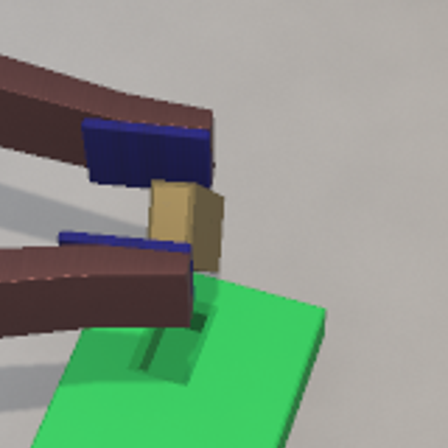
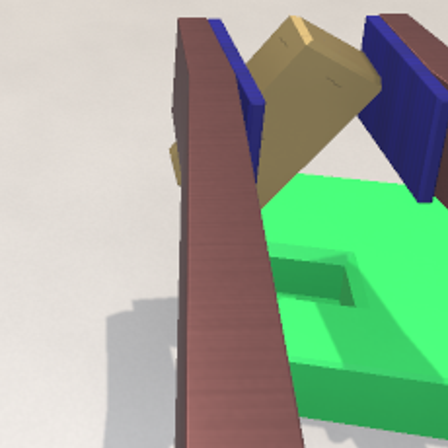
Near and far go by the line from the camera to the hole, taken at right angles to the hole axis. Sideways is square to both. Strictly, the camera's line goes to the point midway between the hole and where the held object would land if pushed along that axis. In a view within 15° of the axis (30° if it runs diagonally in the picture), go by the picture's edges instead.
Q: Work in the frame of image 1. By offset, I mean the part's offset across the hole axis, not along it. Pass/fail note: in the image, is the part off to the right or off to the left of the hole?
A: Off to the right
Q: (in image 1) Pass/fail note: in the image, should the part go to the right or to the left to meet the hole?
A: To the left
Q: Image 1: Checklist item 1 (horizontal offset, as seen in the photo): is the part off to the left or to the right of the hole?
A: Right
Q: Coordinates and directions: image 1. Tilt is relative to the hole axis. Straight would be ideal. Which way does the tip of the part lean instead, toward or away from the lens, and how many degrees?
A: Away from the lens, 31°
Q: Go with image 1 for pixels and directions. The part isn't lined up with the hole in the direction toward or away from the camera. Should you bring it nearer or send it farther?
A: Nearer
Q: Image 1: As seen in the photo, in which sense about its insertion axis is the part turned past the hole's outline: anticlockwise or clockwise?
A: anticlockwise
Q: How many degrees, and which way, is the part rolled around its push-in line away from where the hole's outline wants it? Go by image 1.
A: 11° counterclockwise.
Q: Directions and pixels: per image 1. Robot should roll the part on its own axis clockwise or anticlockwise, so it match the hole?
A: clockwise
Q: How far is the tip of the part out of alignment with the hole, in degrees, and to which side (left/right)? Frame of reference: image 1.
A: 11 degrees, right
